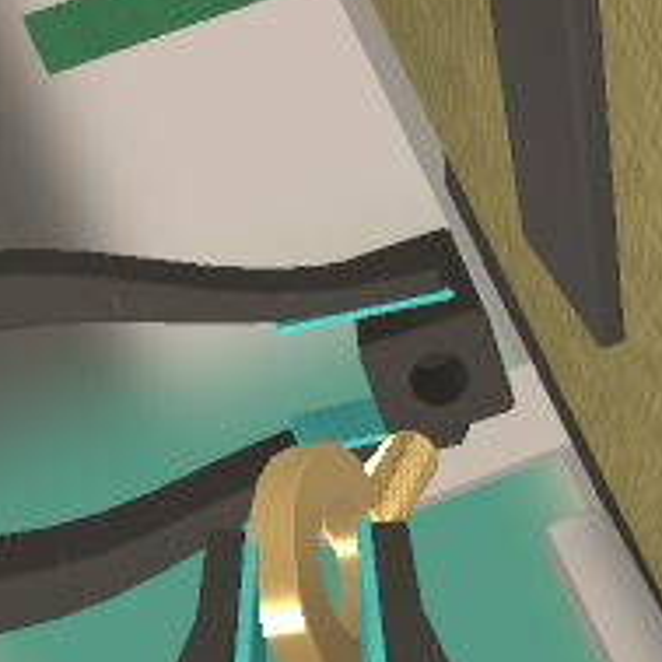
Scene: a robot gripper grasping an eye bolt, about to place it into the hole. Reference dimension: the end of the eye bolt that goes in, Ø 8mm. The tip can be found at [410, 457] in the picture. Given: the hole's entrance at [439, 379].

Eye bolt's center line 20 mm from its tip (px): [365, 521]
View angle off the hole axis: 22°
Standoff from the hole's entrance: 27.1 mm
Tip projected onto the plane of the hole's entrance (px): [395, 381]
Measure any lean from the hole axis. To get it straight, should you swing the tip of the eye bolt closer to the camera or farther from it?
closer
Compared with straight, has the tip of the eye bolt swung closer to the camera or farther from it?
farther
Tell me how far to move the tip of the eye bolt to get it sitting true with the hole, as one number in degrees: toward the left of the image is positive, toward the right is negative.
19°
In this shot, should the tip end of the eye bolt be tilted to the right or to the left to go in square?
It should be tilted to the left.
